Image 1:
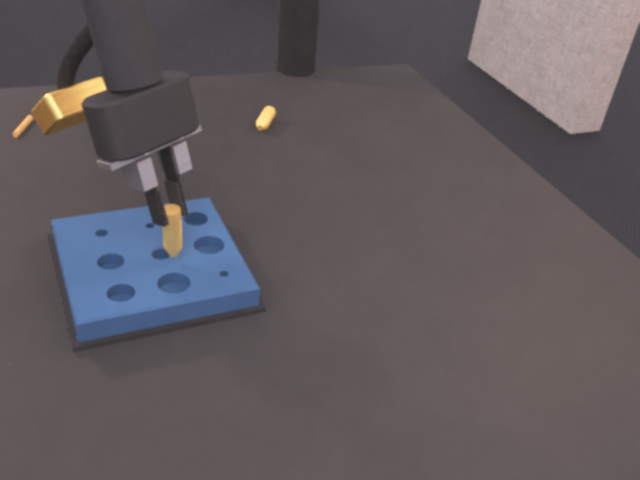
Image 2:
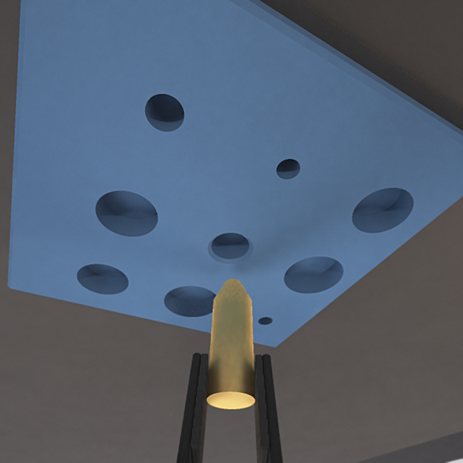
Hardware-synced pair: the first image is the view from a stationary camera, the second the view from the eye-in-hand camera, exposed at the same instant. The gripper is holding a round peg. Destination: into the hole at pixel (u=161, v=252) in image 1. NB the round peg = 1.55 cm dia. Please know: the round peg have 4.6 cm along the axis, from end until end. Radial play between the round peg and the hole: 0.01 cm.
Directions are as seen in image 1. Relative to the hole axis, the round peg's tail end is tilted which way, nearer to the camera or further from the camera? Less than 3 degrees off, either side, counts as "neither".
neither
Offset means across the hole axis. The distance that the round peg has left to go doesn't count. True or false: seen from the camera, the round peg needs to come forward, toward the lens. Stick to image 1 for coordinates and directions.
False
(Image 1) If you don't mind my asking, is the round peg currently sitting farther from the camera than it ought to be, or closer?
closer
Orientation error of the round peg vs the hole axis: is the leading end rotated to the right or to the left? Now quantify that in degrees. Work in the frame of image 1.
right, 2 degrees
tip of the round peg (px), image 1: (173, 254)
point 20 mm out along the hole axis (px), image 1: (160, 233)
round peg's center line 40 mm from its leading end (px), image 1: (171, 215)
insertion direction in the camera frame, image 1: [-0.10, 0.81, 0.58]
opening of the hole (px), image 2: (230, 249)
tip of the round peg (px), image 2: (232, 283)
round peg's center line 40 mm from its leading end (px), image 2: (231, 380)
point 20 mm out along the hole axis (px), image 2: (231, 289)
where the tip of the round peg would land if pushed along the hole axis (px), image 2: (232, 272)
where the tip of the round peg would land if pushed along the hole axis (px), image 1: (174, 260)
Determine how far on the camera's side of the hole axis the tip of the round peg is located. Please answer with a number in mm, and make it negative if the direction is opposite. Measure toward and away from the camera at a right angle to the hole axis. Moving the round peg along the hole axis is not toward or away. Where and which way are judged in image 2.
-15.1
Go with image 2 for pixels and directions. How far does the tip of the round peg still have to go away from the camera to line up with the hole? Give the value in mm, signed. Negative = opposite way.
-15.1
